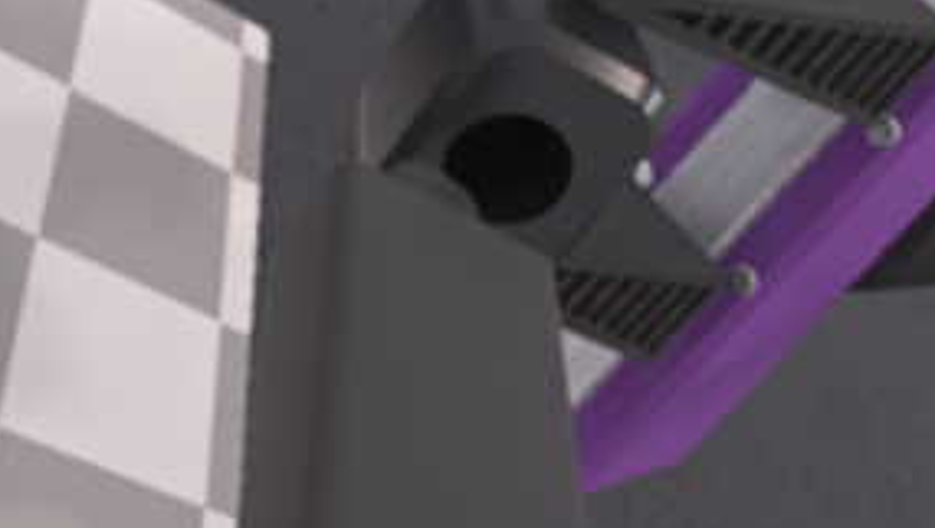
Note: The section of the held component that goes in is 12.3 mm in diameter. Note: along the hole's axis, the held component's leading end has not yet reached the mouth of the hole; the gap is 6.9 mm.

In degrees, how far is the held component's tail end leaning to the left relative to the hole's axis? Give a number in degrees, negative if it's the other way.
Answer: 2
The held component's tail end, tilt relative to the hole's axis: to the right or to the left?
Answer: Left
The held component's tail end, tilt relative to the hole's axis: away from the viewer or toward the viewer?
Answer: Away
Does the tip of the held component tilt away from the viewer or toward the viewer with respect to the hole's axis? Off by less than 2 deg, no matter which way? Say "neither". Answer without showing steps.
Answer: neither
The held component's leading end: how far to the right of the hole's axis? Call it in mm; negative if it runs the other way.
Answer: -10
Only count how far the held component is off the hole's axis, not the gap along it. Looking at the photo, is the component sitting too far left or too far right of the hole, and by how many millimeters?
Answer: Too far left, 10 mm
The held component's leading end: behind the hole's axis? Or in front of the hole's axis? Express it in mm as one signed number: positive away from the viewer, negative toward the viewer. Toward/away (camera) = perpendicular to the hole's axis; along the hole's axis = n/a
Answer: -4
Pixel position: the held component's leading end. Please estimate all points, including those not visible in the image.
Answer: (414, 184)
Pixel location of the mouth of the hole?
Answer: (507, 170)
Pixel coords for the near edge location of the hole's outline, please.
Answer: (501, 113)
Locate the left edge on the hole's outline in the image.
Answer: (441, 178)
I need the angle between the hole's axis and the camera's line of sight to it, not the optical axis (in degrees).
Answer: 34 deg
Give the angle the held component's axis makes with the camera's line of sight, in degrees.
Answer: 36 deg
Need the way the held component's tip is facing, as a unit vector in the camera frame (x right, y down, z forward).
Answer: [-0.03, -0.47, 0.88]
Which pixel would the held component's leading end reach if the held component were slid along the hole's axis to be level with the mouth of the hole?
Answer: (412, 147)
